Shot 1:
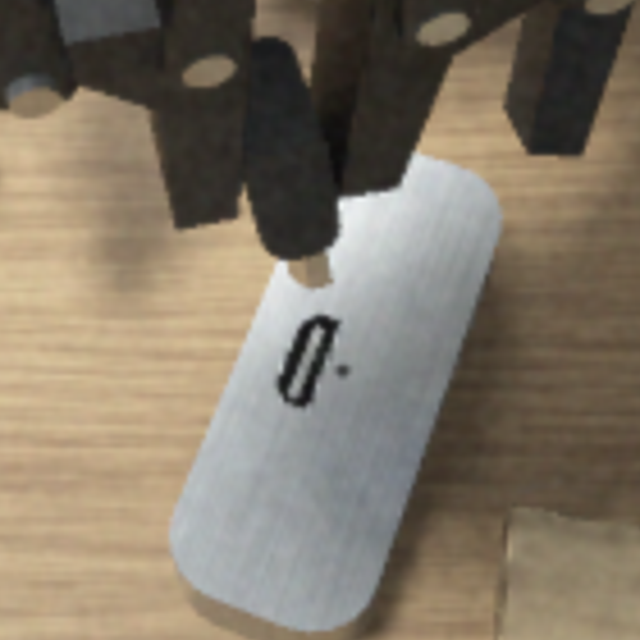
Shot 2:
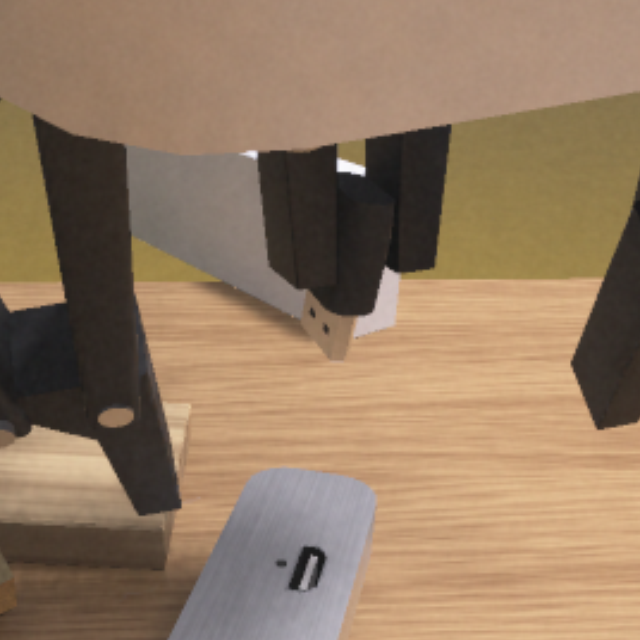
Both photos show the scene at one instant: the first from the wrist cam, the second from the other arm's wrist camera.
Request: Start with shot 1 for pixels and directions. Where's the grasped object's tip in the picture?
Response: (299, 240)
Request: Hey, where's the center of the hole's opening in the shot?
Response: (306, 359)
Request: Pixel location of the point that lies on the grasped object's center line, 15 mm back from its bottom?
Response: (283, 167)
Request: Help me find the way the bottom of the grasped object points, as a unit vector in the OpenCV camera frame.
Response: [0.22, 0.55, 0.81]
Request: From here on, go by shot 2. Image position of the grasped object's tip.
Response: (326, 342)
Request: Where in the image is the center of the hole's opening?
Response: (308, 568)
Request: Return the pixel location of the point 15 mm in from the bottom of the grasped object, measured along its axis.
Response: (343, 263)
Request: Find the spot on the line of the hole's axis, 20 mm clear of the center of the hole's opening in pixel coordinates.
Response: (315, 480)
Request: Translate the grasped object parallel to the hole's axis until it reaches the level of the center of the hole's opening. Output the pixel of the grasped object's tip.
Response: (310, 553)
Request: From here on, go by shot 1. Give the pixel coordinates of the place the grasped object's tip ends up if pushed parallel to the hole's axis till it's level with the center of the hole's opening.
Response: (298, 393)
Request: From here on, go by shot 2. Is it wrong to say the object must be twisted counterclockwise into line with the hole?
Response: Yes
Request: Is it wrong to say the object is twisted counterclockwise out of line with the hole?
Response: No
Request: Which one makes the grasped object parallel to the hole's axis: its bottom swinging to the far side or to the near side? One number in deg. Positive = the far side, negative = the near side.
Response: -2
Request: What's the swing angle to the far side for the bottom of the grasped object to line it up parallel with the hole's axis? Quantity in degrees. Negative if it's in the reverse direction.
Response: -2
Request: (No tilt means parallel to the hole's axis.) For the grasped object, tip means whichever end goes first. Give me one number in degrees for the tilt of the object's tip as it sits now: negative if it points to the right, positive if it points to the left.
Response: +7°
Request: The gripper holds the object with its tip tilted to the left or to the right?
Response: The tip is tilted to the left.
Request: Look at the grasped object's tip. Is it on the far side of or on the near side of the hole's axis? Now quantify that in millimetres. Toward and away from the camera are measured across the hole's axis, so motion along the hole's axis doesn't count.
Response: 5 mm to the far side
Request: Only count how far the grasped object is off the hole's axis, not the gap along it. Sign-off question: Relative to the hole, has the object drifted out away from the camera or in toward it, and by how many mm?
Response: Out away from the camera, 5 mm
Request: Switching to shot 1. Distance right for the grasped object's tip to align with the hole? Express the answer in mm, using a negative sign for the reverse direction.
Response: 1
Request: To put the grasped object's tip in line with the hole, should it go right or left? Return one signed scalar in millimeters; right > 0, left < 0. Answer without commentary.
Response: 1
